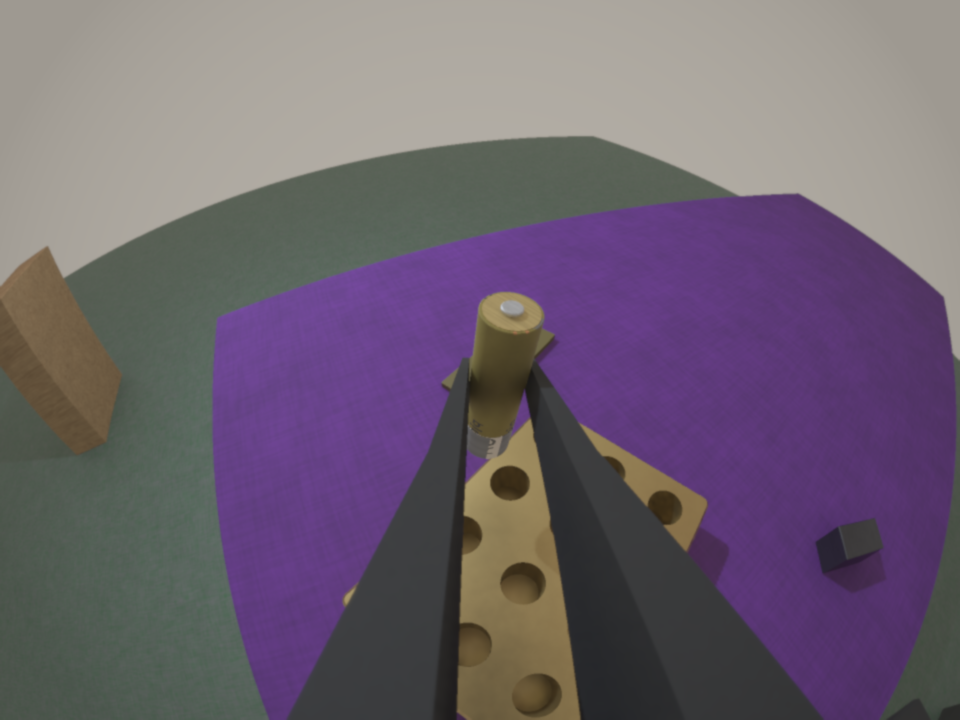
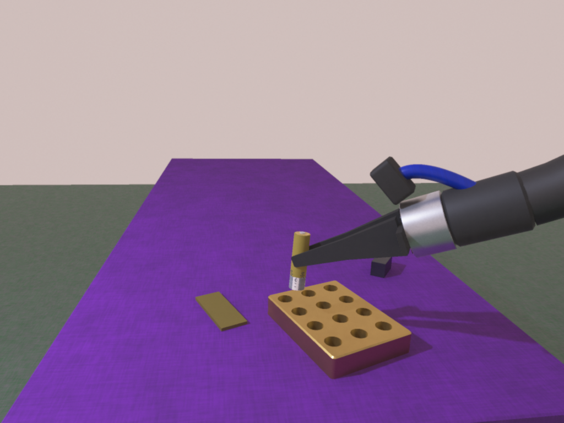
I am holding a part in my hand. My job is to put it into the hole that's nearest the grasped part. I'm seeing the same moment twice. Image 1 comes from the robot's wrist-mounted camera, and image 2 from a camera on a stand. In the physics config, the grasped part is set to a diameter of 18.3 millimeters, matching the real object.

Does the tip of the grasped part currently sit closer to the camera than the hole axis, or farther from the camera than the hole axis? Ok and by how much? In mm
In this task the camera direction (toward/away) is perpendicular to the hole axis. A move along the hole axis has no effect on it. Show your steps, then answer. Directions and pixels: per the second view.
The second view: leading end at (296,287), hole at (299,311)
The first view: leading end at (485,439), hole at (510,482)
Let g be the gap along the axis, d the offset away from the second view's camera, and s the offset to the right in the second view
s ≈ -4.3 mm
In the second view it looks 26.3 mm out along the axis: 0.87 g + 0.49 d = 26.3
In the first view it looks -11.8 mm across the axis (right is positive): 0.89 d + 0.46 s = -11.8
Solving: g = 36.4 mm, d = -11.0 mm
Final answer: closer, 11.0 mm
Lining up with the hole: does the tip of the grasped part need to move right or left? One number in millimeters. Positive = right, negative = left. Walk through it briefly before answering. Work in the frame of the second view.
Leading end at (296,287), hole at (299,311)
Gap along the axis ≈ 36.5 mm
Pushed straight in, it lands at (295,315)
Its miss has a component of 3.6 px left
Scale that way ≈ 0.84 px/mm
Offset = 3.6 / 0.84 = 4.3 mm
Final answer: +4.3
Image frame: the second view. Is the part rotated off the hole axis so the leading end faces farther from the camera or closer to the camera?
closer
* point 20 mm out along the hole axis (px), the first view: (512,461)
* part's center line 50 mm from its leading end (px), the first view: (504,349)
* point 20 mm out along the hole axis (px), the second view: (300,296)
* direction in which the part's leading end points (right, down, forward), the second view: [-0.09, 0.98, 0.20]
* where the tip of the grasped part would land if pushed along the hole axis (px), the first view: (484,481)
